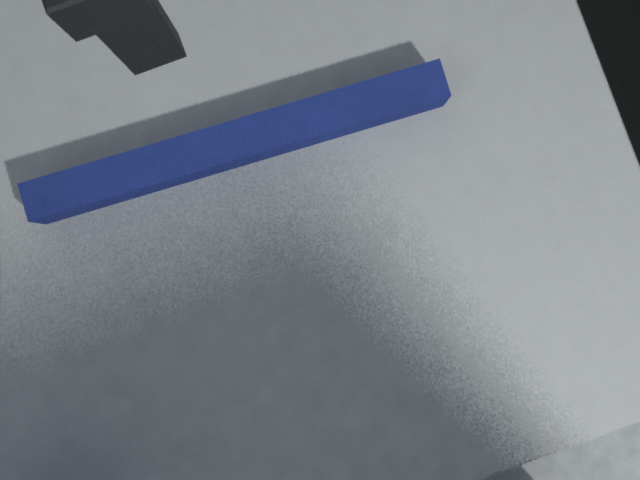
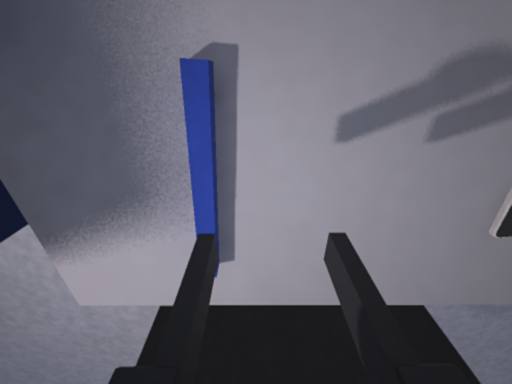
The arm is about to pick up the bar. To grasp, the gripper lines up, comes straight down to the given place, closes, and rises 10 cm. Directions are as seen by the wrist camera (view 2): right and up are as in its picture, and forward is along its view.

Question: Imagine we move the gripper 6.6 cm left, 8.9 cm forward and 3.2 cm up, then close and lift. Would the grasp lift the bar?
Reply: Yes.
